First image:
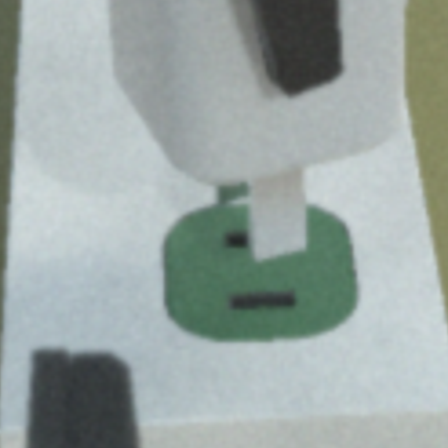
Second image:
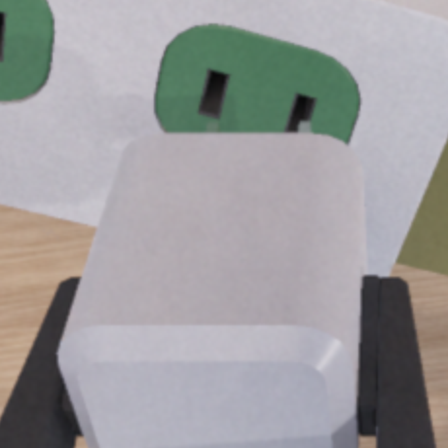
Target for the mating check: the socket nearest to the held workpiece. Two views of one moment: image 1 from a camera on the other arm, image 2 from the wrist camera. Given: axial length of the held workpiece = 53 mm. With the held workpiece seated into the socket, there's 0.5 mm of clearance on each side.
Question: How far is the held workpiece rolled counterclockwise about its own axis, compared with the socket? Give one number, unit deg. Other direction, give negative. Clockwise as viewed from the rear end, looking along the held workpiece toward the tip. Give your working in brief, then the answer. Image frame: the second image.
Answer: Across its tip, its midline runs from (211, 138) to (312, 138)
Matched to the socket, that would run from (211, 125) to (310, 151)
So it's rolled about 18° counterclockwise
So: 18
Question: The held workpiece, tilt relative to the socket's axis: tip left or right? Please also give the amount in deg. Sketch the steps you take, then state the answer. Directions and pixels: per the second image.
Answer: Tip at (261, 138)
50 mm back along its center line: (216, 411)
If it were straight, that would be at (216, 411)
The difference has a component of 0.0 px left
At about 9.34 px/mm, that's 0.0 / 9.34 = 0.0 mm
Its rear end leans asin(0.0 / 50) = 0° that way
So: 0°
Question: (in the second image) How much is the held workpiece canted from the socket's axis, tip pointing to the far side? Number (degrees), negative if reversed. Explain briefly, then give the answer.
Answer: If it were straight, the held workpiece would be seen about 36° from end-on
It's seen about 36° from end-on
Its rear end leans 36 - 36 = 0°
So: 0
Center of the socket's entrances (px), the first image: (259, 268)
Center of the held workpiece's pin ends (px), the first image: (258, 225)
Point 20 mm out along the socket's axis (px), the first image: (255, 128)
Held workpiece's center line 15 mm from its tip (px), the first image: (255, 117)
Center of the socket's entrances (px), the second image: (257, 106)
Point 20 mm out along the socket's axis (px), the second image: (241, 192)
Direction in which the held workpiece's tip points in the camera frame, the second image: [0.00, -0.71, 0.70]
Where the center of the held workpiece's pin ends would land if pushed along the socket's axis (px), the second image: (266, 108)
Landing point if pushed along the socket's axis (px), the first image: (260, 275)
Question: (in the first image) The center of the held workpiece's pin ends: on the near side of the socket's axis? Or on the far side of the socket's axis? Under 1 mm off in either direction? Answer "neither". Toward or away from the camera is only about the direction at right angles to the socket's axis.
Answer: Near side
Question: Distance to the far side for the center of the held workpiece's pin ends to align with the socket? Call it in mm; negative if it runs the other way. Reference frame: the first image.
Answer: 1.4
